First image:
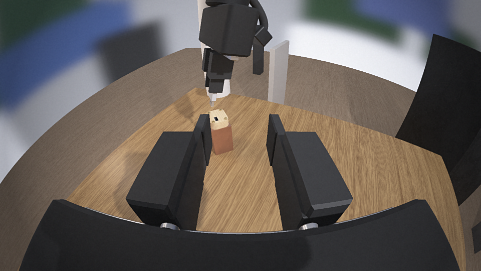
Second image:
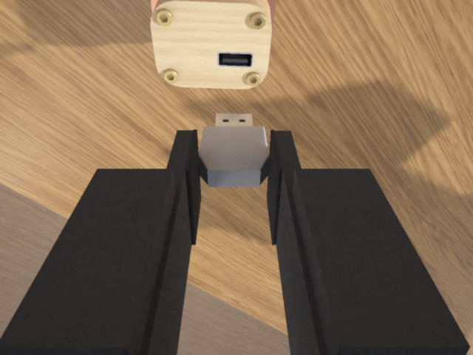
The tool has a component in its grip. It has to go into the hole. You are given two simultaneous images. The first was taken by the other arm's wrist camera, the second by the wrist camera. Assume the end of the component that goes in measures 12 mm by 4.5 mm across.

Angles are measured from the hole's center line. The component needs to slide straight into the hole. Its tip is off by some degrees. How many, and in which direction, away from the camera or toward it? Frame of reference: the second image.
14 degrees, away from the camera.

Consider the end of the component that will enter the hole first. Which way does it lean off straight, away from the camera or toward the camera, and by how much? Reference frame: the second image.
Away from the camera, 14°

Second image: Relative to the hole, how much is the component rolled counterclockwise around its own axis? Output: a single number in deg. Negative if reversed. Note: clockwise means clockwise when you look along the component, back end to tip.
+2

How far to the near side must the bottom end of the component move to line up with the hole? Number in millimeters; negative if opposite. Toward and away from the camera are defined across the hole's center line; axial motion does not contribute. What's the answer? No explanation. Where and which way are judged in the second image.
+4.7

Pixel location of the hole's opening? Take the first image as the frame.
(216, 118)

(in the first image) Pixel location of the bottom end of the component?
(211, 105)

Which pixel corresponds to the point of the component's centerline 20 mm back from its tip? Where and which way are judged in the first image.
(212, 94)

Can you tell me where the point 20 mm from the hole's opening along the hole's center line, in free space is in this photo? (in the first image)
(214, 109)

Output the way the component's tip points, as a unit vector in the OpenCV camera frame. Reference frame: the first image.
[-0.19, 0.80, 0.58]

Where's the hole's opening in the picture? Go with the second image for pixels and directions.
(235, 59)

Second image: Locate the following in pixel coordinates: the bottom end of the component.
(234, 119)

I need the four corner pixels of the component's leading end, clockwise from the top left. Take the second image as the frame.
(216, 113), (251, 113), (251, 125), (216, 125)

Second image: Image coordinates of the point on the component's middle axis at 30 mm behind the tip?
(233, 166)

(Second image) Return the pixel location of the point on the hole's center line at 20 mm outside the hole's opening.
(234, 89)

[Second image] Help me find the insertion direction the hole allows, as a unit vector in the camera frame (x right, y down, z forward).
[0.01, -0.74, 0.68]

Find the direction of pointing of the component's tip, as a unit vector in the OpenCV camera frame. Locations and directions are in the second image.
[-0.01, -0.56, 0.83]

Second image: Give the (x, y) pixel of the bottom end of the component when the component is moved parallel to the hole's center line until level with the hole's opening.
(235, 70)

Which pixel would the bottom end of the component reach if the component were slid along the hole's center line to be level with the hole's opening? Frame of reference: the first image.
(213, 119)

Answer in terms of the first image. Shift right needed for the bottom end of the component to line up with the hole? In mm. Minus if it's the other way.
+4.6

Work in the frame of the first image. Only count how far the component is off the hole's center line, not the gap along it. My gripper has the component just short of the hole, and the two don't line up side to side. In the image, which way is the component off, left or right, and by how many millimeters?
Left, 4.6 mm

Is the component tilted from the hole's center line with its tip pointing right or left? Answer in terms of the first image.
Left

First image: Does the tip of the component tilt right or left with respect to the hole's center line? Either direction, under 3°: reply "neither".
Left

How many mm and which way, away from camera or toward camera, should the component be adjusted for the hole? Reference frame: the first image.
1.1 mm away from the camera.

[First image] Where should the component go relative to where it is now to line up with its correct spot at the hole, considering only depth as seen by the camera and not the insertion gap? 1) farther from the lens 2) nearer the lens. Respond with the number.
1
